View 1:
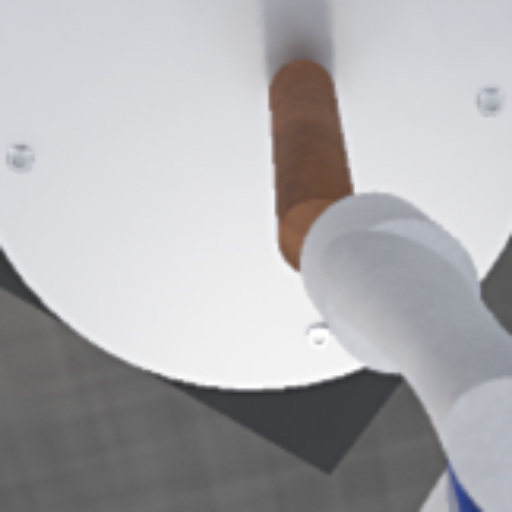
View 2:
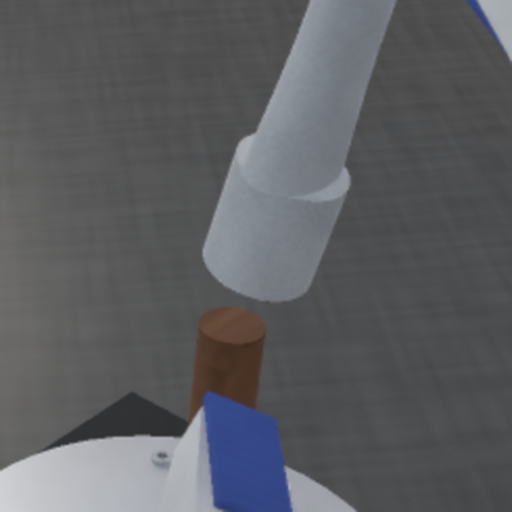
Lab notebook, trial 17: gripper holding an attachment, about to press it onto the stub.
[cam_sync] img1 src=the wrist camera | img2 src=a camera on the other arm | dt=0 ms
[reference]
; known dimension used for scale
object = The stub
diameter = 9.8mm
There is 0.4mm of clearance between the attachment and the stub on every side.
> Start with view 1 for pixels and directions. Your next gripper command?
Swing the attachment's back end 8 degrees left and 9 degrees away from the camera, pivoting on its leading end. Shift the attachment 5 mm left and 1 mm away from the camera. Then guide it straight on.

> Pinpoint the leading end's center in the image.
(370, 262)

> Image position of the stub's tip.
(319, 239)

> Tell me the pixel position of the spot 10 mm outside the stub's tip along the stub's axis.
(323, 272)

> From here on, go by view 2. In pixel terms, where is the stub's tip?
(232, 325)

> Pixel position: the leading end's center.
(256, 266)

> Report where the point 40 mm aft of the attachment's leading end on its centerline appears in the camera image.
(350, 9)

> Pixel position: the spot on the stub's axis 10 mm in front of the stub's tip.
(239, 265)

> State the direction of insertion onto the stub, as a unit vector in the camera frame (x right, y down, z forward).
[-0.06, 0.88, 0.48]

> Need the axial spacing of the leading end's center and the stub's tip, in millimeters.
13 mm

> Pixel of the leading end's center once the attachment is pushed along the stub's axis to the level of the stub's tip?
(246, 344)

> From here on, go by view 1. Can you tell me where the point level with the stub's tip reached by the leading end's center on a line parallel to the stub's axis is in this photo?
(362, 220)

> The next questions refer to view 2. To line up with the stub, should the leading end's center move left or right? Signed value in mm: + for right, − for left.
-2

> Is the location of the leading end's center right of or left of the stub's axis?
right
